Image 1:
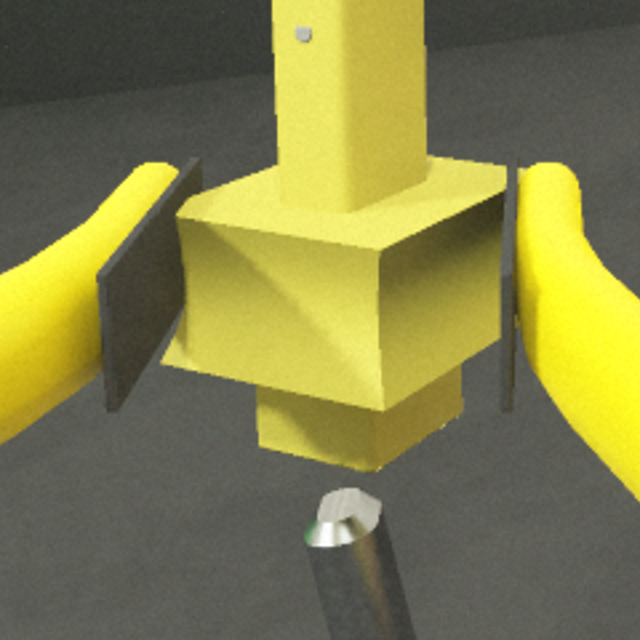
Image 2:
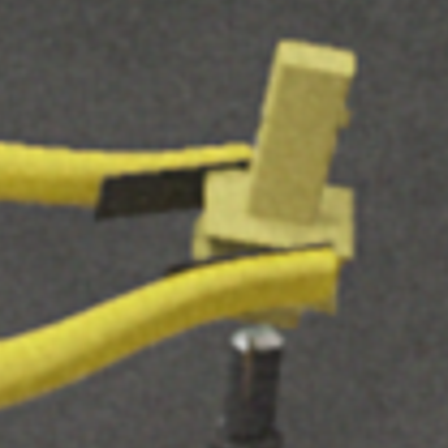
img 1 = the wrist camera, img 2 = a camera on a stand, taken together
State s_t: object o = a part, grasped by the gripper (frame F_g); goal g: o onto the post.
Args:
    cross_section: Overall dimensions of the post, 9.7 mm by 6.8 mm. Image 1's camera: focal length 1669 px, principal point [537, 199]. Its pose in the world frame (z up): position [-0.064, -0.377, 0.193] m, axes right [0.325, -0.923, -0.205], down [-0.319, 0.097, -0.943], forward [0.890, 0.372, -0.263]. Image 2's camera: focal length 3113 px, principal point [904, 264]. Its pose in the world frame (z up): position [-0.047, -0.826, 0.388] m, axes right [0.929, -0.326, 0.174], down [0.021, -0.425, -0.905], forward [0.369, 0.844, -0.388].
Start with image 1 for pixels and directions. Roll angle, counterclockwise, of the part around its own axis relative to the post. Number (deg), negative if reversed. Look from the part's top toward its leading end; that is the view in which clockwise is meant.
-28
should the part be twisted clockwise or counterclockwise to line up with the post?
counterclockwise
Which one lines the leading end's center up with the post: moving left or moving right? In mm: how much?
left, 3.7 mm
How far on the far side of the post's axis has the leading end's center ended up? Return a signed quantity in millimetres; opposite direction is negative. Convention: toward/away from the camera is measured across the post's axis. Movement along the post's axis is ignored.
-4.5
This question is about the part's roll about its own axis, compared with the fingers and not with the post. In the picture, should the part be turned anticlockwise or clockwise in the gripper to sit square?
anticlockwise
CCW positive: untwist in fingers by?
+28°
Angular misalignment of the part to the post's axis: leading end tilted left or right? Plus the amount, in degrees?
left, 12°
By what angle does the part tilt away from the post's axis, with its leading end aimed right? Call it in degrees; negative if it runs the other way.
-12
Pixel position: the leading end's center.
[362, 430]
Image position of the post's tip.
[338, 504]
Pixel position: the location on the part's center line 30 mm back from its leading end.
[352, 92]
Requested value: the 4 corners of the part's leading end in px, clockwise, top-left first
[254, 448], [353, 389], [465, 412], [373, 476]
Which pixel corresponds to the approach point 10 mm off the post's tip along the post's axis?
[312, 404]
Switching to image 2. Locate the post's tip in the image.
[258, 331]
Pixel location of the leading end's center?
[256, 305]
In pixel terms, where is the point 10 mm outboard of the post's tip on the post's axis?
[263, 284]
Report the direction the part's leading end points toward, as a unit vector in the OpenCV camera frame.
[-0.30, 0.80, 0.52]
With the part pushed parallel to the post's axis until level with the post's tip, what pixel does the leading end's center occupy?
[252, 344]
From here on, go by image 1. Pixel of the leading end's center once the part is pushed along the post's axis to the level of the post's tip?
[384, 513]
